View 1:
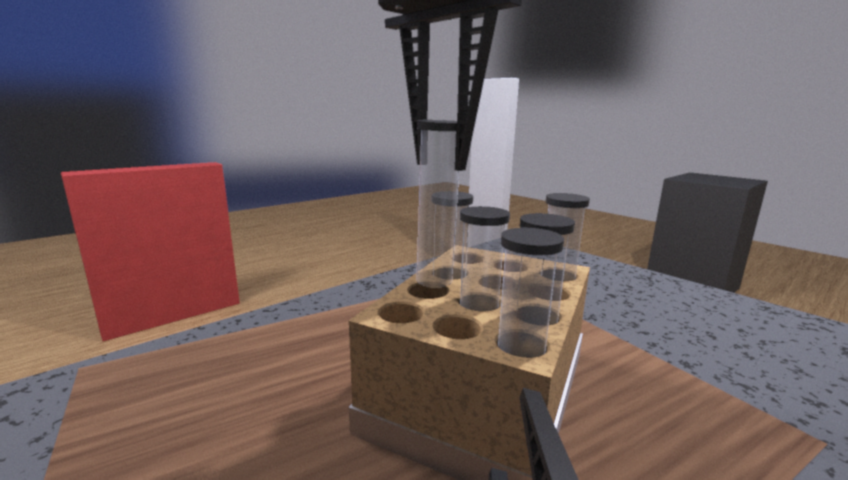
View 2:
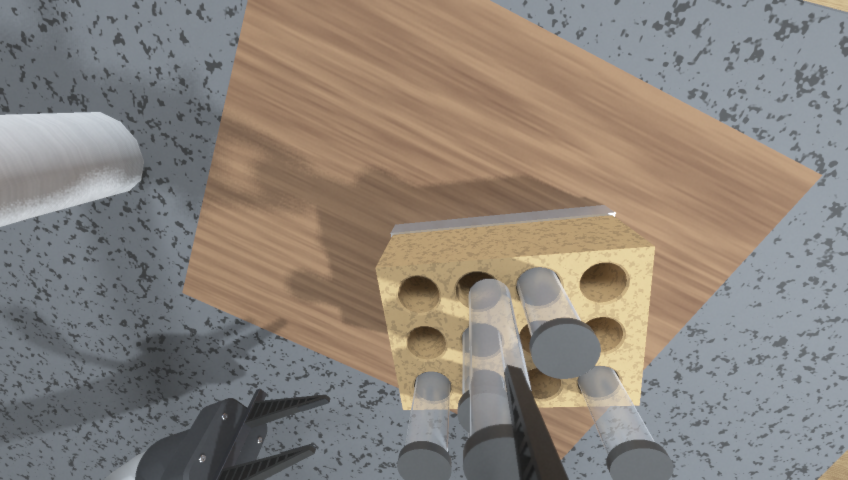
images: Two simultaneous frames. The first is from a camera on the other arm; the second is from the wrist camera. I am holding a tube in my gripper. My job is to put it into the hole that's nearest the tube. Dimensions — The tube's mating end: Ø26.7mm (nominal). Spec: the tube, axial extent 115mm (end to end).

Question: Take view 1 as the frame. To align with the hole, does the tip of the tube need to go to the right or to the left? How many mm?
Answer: 4.3 mm left
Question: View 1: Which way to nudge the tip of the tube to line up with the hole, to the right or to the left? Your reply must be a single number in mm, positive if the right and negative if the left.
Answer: -4.3
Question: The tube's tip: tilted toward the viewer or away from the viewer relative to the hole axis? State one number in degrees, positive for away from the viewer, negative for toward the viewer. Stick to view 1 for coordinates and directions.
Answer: 1
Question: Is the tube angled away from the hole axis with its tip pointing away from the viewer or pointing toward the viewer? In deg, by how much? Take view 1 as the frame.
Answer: 1 degree away
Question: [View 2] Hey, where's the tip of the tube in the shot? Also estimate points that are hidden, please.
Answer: [489, 296]
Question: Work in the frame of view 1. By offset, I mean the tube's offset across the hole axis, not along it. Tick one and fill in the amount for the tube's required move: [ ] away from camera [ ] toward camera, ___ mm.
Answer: Toward camera, 6.3 mm
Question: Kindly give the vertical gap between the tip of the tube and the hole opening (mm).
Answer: 4.3
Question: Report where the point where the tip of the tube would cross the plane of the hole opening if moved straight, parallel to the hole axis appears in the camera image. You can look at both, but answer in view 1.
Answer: [434, 286]
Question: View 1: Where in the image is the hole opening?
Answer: [428, 289]
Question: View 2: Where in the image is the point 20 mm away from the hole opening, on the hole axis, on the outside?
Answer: [478, 308]
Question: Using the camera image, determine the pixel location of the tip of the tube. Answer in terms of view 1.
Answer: [434, 281]
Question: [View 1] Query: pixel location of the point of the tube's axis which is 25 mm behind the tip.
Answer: [435, 249]
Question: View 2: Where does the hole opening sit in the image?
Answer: [477, 292]
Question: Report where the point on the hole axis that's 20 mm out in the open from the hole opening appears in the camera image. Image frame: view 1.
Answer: [428, 264]
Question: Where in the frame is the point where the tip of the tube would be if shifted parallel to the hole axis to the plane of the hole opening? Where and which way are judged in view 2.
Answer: [488, 292]
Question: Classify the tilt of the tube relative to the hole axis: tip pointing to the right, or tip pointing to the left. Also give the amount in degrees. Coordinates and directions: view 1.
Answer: 1 degree left
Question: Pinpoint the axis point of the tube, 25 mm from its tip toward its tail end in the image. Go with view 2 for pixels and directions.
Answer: [491, 318]
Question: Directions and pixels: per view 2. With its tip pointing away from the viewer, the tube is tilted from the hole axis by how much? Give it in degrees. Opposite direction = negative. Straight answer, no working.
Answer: -2
